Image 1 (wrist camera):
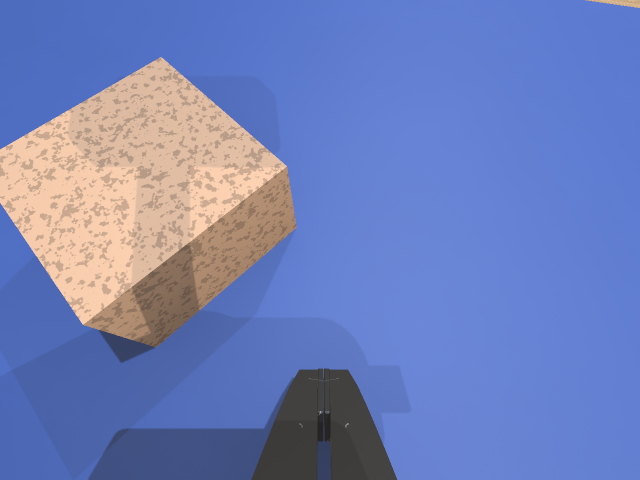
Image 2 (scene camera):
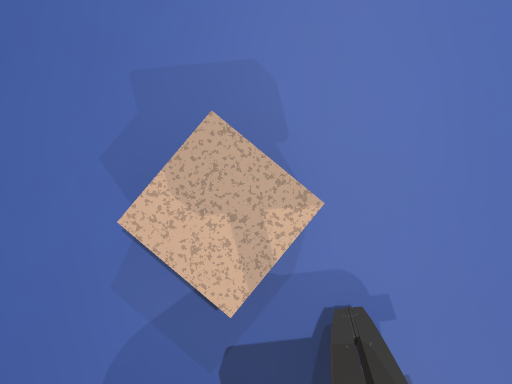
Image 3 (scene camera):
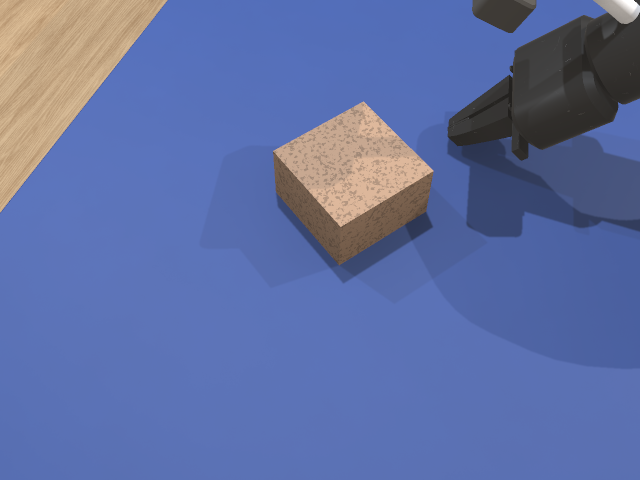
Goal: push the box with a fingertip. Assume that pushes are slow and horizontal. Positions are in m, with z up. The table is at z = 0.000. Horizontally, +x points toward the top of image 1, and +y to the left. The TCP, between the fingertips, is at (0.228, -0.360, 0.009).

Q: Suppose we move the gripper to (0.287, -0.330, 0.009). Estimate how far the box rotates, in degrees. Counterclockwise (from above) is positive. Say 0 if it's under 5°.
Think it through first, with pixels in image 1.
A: The push goes from (323, 381) to (250, 227).
In image 1, it goes mostly up.
The center of mass is at (158, 200). Projected to the push's height, it's at (172, 216).
The push's line passes right of the center of mass.
Pushing up, right of the center of mass, turns it counterclockwise.
Answer: 14
